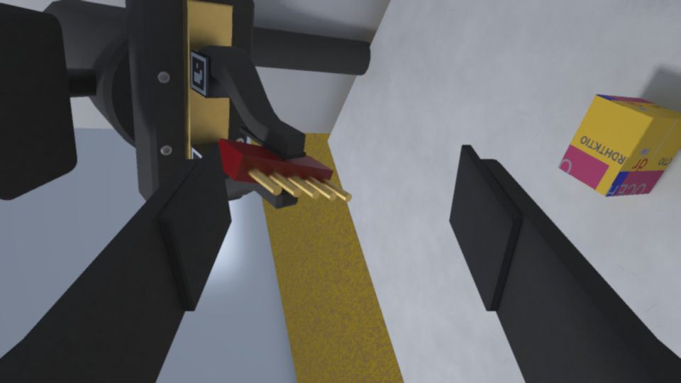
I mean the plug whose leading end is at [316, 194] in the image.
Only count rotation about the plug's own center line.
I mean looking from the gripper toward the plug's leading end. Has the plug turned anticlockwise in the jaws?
yes
